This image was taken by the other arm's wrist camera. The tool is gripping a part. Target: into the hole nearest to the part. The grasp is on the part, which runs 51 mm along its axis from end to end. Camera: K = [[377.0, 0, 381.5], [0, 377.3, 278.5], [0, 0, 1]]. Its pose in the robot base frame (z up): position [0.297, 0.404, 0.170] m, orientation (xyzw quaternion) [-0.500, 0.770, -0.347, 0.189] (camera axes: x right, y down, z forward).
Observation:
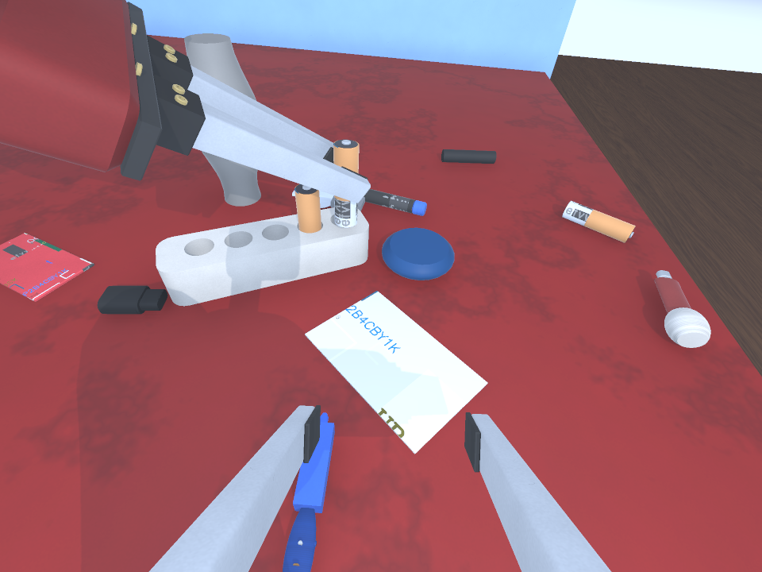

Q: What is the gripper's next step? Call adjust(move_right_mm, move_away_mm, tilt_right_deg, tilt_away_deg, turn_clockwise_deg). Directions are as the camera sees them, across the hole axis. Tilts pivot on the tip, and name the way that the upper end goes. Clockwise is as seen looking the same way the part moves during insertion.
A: adjust(-2.0, 7.5, -1, -4, 0)
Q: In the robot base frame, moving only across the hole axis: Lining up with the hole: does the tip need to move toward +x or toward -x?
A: +x
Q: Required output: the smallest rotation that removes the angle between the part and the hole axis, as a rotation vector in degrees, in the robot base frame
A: [-2, -4, 0]
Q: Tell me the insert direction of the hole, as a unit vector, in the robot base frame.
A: [0.00, 0.00, -1.00]
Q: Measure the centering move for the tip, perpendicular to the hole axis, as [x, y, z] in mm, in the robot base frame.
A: [7.8, -0.8, 0.0]
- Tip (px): (346, 222)
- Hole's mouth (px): (342, 219)
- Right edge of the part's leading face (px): (357, 222)
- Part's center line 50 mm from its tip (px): (346, 143)
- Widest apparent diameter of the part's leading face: 22 px
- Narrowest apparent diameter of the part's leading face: 12 px
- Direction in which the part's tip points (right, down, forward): [-0.06, 0.77, 0.63]
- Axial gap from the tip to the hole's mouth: 3.0 mm
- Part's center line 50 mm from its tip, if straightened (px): (345, 146)
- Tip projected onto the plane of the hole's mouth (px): (346, 225)
